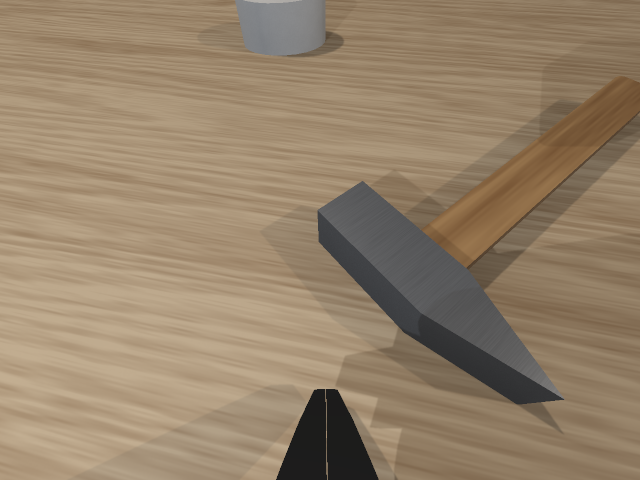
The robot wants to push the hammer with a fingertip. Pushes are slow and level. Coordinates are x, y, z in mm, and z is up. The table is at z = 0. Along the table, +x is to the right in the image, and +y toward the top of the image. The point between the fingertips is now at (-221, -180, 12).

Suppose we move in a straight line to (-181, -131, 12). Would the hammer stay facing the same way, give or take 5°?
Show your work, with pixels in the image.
The push goes from (325, 397) to (415, 275).
In the image, it goes mostly up.
The center of mass is at (422, 259).
The push's line passes through the center of mass.
Pushing up, through the center of mass, slides it with almost no turn.
Answer: Yes
